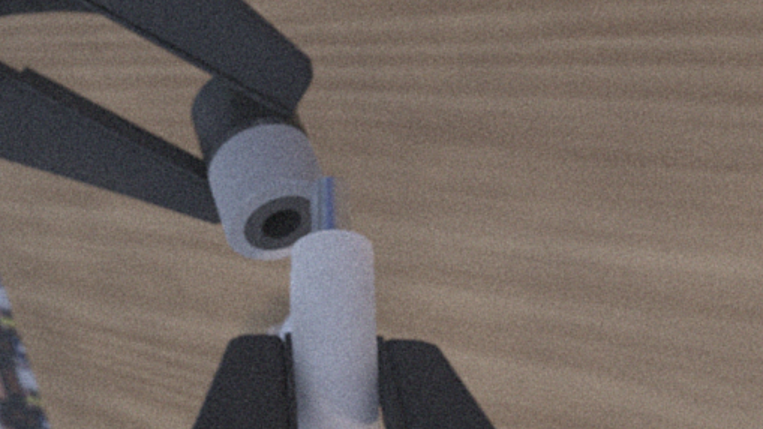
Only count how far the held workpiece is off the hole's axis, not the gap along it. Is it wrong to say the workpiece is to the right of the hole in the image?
No
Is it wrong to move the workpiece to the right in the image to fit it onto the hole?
Yes
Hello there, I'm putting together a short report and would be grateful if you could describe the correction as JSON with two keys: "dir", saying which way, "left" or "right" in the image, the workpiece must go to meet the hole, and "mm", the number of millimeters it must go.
{"dir": "left", "mm": 8.5}
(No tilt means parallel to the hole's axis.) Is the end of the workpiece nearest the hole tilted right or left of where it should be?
right
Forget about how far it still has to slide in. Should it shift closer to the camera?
No
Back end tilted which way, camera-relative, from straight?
Away from the camera.
